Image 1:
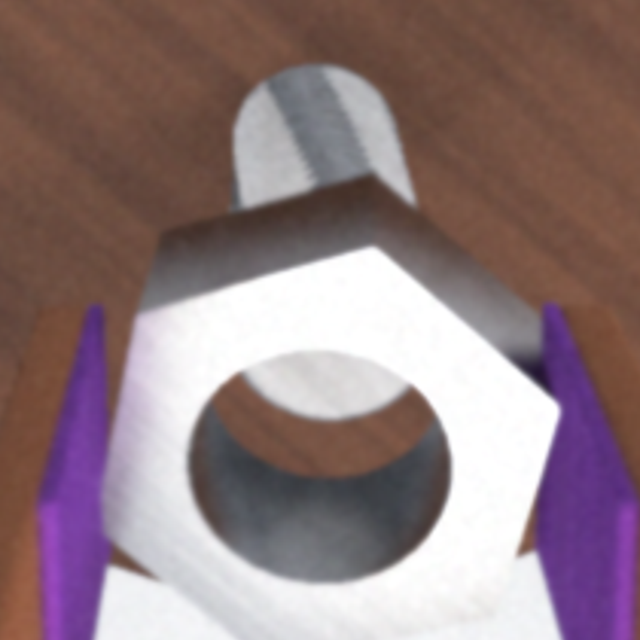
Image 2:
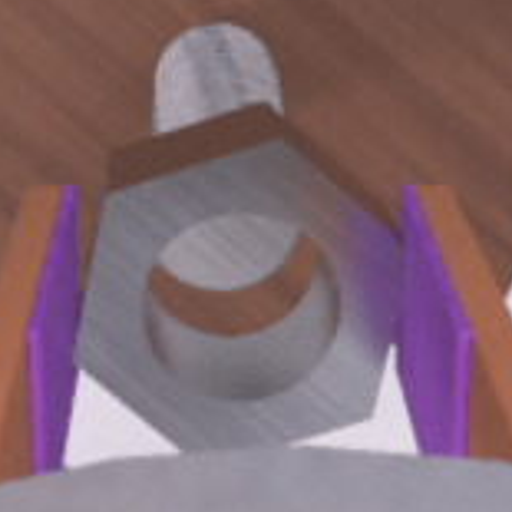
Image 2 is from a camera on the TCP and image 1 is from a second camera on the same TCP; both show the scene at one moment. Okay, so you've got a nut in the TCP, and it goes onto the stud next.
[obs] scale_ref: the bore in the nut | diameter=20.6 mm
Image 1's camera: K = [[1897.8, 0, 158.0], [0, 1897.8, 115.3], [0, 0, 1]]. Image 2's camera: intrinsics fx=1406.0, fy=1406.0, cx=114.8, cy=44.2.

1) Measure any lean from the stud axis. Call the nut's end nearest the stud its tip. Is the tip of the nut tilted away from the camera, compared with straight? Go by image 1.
No

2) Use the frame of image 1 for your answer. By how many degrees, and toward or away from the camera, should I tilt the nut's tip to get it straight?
3 degrees, away from the camera.

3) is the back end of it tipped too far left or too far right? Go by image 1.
left

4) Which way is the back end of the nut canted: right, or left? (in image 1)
It's canted left.
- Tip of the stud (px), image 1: (331, 324)
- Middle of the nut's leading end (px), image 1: (325, 369)
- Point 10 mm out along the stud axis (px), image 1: (334, 366)
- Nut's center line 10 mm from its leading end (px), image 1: (322, 425)
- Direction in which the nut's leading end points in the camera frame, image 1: [0.11, -0.32, 0.94]
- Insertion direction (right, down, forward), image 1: [0.06, -0.26, 0.96]
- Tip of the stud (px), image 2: (221, 220)
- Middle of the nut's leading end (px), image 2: (229, 252)
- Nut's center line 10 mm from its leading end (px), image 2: (236, 284)
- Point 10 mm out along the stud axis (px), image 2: (222, 253)
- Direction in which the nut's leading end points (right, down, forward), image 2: [0.01, -0.19, 0.98]
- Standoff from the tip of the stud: 10.3 mm
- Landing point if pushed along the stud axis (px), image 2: (227, 219)
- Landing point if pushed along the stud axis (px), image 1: (322, 325)

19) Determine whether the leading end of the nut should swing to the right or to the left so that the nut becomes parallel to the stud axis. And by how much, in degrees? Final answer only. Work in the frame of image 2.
Right, 3 degrees

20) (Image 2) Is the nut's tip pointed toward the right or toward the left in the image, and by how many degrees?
Toward the left, 3°
